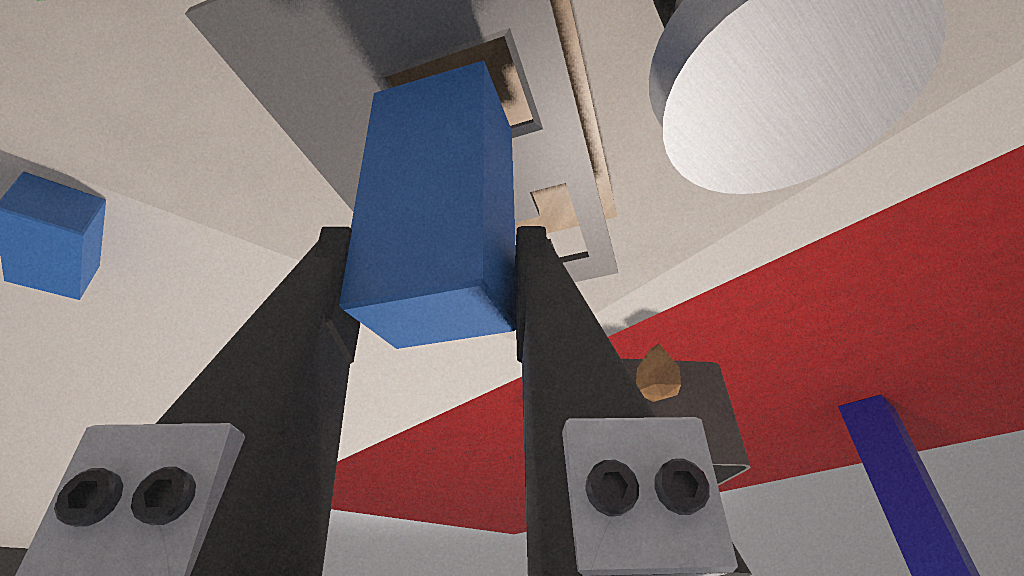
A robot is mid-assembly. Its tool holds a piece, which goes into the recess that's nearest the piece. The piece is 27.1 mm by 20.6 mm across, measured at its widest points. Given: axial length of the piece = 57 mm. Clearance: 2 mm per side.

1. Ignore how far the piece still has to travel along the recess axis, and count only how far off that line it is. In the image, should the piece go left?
No

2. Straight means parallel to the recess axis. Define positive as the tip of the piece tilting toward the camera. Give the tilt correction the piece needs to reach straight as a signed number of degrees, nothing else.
-6

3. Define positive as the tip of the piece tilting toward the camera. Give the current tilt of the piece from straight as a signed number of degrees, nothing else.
6

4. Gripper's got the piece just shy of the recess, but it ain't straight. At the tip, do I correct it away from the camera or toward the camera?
Away

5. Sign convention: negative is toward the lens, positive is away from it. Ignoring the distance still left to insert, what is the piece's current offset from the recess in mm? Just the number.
-2.0

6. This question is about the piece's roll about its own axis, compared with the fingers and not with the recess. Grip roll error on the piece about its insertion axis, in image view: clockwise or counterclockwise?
counterclockwise

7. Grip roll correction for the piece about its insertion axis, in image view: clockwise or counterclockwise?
clockwise

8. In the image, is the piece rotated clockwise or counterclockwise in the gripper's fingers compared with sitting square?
counterclockwise
